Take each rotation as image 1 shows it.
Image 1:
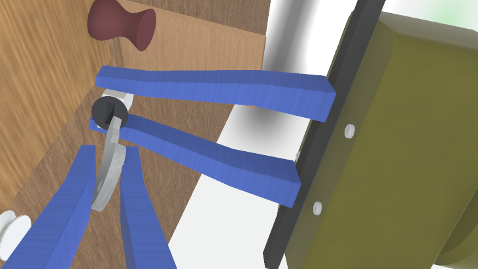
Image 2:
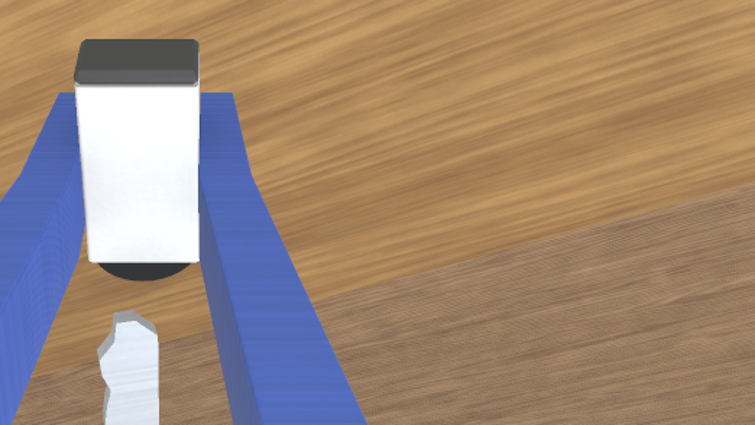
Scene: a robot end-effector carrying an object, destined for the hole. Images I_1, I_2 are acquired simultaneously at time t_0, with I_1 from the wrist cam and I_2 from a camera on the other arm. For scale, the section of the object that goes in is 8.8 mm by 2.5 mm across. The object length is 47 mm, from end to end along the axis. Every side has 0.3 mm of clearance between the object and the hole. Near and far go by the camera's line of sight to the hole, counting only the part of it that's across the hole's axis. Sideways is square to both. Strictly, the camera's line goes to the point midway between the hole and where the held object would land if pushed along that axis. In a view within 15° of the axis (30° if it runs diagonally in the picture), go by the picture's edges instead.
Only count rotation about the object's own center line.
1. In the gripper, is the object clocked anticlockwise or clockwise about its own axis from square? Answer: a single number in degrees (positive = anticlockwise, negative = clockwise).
-23
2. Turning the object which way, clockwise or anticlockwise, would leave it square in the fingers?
Anticlockwise
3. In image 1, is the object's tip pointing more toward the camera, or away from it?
Away
